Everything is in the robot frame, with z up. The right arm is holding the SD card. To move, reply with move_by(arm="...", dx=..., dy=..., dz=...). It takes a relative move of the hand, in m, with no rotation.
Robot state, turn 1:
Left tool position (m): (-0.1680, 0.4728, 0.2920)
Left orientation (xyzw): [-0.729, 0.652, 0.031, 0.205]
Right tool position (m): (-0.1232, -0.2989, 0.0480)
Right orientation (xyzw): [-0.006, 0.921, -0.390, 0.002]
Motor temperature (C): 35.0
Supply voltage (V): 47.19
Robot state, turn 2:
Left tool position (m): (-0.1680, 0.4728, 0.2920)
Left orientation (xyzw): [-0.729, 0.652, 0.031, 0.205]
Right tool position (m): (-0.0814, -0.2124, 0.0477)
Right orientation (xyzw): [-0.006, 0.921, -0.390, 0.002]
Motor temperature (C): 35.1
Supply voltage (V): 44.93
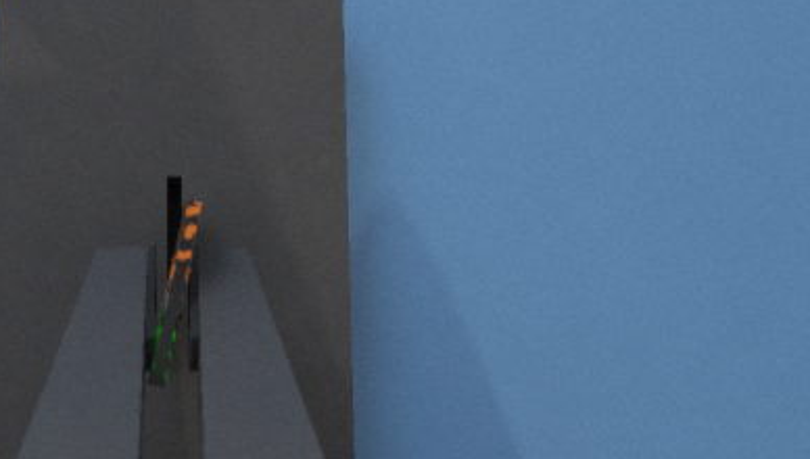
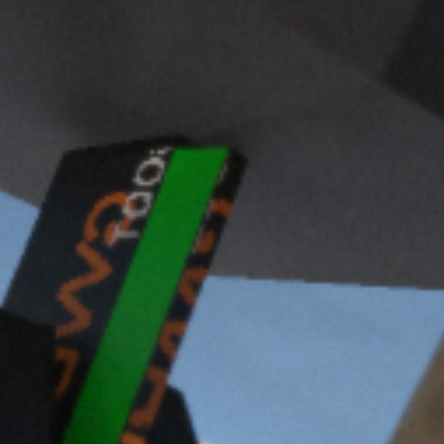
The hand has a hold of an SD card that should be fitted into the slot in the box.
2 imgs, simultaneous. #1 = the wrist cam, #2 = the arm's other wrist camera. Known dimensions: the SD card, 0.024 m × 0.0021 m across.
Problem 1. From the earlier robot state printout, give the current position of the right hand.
(-0.0814, -0.2124, 0.0477)
